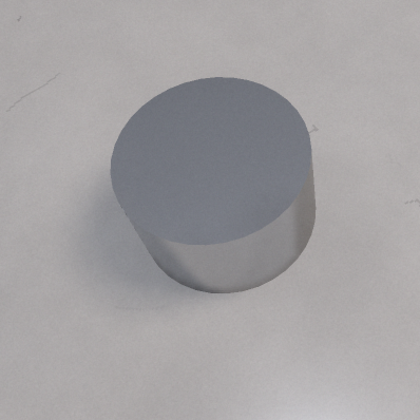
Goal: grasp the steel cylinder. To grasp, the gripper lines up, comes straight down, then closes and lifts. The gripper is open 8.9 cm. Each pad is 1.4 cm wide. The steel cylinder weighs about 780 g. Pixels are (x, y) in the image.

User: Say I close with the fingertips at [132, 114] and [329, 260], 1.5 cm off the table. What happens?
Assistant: It's held firmly, and lifts cleanly.
